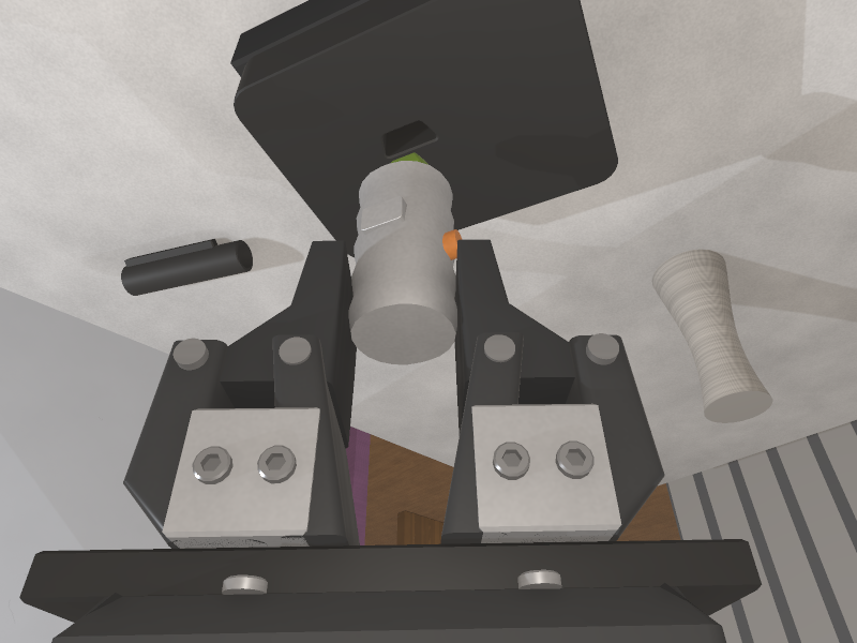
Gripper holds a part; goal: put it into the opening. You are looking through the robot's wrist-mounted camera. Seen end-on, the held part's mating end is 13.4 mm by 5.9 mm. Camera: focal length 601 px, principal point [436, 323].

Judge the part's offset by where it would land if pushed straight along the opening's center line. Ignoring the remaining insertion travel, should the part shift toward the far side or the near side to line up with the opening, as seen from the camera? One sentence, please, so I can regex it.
It should shift toward the far side.
